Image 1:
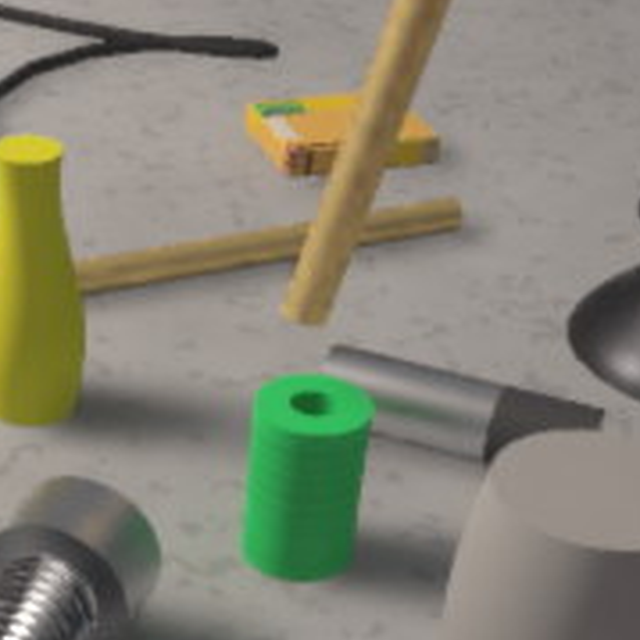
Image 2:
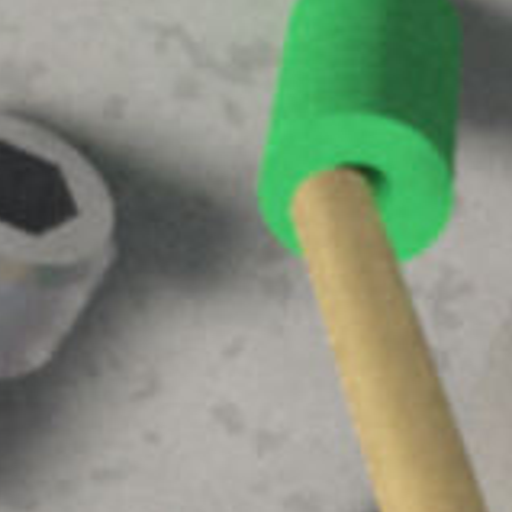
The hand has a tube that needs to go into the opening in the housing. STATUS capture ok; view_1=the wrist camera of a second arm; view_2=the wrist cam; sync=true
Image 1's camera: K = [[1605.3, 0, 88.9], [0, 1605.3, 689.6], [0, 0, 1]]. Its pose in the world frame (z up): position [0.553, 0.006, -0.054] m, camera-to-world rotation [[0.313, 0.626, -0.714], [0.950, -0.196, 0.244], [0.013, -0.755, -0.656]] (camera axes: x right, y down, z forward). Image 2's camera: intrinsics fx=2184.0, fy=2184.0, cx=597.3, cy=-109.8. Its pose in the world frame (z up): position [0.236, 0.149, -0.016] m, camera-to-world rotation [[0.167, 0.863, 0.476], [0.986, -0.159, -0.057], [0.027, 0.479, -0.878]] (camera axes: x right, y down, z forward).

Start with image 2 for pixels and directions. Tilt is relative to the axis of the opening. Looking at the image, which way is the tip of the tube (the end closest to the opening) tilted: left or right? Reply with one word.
left
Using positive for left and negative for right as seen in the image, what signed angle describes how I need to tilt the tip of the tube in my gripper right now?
-15°
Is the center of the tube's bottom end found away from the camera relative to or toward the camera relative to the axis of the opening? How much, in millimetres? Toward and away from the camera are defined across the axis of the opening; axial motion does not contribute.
Toward, 7 mm
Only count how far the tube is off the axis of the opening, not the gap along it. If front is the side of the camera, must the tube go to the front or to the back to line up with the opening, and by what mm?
To the back, 7 mm.
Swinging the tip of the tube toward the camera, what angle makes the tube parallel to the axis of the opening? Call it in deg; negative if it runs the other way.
4
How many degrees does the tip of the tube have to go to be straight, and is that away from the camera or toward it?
4°, toward the camera
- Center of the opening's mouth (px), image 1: (313, 403)
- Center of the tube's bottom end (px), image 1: (303, 316)
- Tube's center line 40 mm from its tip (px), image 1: (400, 58)
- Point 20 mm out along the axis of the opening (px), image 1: (327, 285)
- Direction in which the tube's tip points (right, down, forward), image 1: [-0.27, 0.77, 0.58]
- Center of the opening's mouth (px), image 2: (356, 194)
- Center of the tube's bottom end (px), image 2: (332, 204)
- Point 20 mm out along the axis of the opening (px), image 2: (339, 333)
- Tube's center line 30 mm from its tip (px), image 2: (403, 418)
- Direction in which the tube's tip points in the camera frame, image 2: [-0.29, -0.43, 0.86]
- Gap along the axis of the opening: 11 mm
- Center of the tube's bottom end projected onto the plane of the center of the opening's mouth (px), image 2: (342, 131)
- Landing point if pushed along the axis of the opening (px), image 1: (296, 380)
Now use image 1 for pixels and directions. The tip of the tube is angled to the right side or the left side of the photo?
It is angled to the left side.
